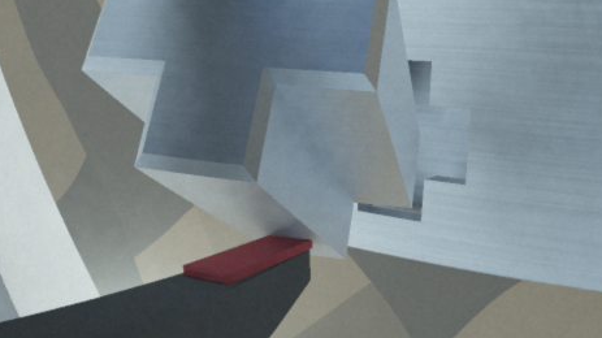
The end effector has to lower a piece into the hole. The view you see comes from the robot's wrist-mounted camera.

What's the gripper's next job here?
Tilt the piece's tail end 18.9° down in the image and 24.6° away from the camera, pivoting on its tip. Twist it 3.7° clockwise, as seen from its tail end. Move the piece 2.7 mm up in the image and 3.8 mm away from the camera. Then guide it straight in.
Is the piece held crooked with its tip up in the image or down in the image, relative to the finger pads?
Down
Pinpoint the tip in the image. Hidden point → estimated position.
(323, 164)
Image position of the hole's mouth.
(393, 138)
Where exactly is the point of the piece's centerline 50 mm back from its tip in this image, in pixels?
(232, 28)
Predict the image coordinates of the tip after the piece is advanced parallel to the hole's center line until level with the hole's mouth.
(410, 148)
